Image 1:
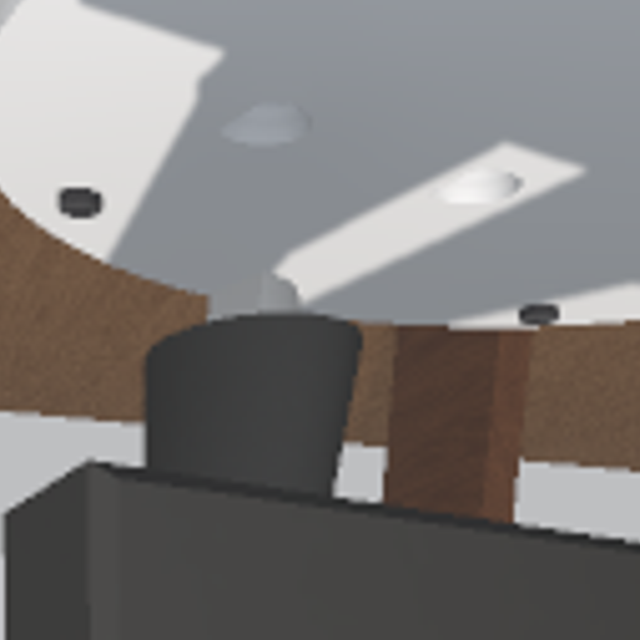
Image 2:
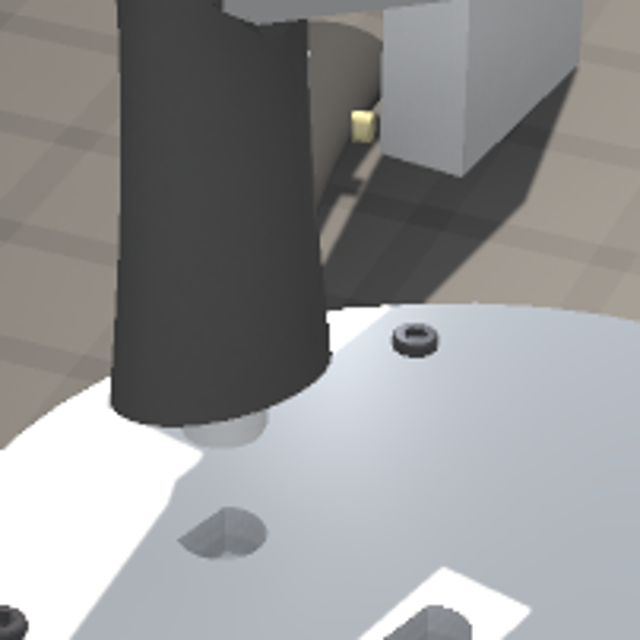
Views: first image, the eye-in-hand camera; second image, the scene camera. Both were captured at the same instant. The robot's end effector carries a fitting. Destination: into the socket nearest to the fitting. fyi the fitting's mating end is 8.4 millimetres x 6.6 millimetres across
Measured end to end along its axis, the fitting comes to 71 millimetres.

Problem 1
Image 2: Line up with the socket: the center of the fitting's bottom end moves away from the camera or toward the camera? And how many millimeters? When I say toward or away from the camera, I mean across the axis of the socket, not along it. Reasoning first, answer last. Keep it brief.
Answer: Image 2: tip at (223, 429), socket at (221, 532)
Image 1: tip at (255, 289), socket at (263, 124)
Let g be the gap along the axis, d the offset away from image 2's camera, and s the offset to the right in image 2
s ≈ 0.1 mm
In image 2 it looks 9.6 mm out along the axis: 0.81 g + 0.58 d = 9.6
In image 1 it looks 12.7 mm out along the axis: 0.93 g - 0.37 d - 0.04 s = 12.7
Solving: g = 13.0 mm, d = -1.6 mm
=> away, 1.6 mm
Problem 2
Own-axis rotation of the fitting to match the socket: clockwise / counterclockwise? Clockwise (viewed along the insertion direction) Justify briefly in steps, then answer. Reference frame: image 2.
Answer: Across its tip, its midline runs from (192, 442) to (253, 416)
Matched to the socket, that would run from (197, 444) to (248, 413)
So it's rolled about 10° clockwise
=> counterclockwise
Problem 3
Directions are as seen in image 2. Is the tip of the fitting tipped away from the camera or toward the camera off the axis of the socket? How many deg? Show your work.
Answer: Tip at (223, 429)
30 mm back along its center line: (216, 132)
If it were straight, that would be at (223, 147)
The difference has a component of 16.0 px away from the camera
At about 5.72 px/mm, that's 16.0 / 5.72 = 2.8 mm
Its back end leans asin(2.8 / 30) = 5° that way, so its tip points toward the camera
=> toward, 5 deg
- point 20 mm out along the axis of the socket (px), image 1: (246, 365)
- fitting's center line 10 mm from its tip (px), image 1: (243, 402)
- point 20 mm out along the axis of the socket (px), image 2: (221, 356)
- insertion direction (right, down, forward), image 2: [-0.04, 0.79, 0.61]
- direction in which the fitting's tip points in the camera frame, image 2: [-0.02, 0.85, 0.53]
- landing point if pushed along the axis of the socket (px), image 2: (223, 543)
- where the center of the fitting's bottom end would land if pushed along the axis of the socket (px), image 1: (266, 132)
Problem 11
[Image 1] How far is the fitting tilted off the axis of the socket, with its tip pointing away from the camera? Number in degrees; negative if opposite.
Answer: +5
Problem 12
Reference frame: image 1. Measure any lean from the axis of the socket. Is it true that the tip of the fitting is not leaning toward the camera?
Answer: Yes
